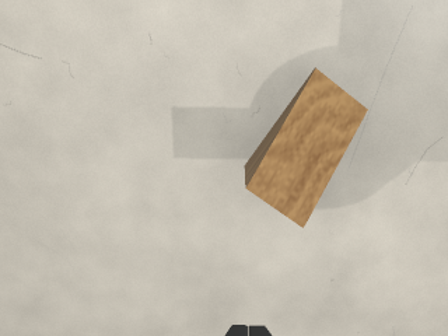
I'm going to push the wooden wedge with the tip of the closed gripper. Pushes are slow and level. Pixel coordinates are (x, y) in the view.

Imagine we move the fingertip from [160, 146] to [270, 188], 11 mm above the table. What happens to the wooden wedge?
It slides, and turns counterclockwise by about 35° (seen from above).
